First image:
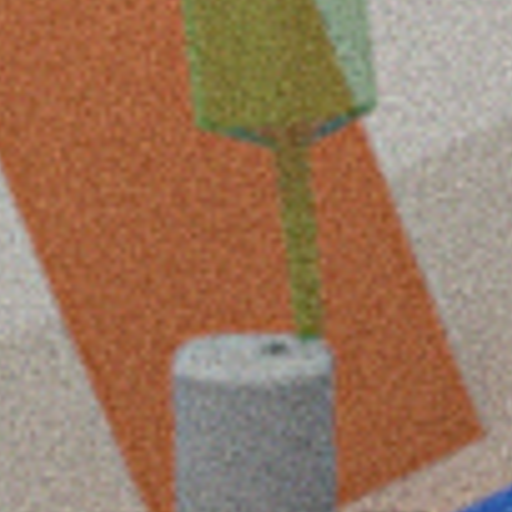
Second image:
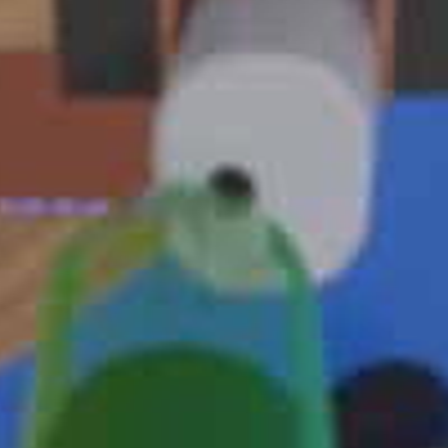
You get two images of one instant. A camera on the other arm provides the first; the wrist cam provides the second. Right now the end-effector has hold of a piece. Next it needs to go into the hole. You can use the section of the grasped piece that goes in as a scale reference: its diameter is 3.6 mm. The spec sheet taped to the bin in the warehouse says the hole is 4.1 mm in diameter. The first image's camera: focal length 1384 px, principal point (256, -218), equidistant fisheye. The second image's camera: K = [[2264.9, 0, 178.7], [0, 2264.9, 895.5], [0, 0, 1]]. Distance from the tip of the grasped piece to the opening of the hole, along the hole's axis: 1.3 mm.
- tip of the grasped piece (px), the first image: (310, 337)
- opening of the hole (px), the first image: (276, 350)
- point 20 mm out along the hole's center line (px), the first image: (274, 157)
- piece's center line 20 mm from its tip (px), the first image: (290, 145)
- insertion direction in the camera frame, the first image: [0.01, 0.99, -0.16]
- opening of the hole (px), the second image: (229, 193)
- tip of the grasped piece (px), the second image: (181, 197)
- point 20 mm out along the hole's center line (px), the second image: (205, 295)
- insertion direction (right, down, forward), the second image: [0.10, -0.59, 0.80]
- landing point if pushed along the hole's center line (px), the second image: (182, 191)
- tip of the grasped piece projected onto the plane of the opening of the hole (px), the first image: (311, 349)
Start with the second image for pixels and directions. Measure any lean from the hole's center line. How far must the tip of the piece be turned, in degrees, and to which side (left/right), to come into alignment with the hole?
5 degrees, right
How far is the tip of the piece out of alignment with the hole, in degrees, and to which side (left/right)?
5 degrees, left
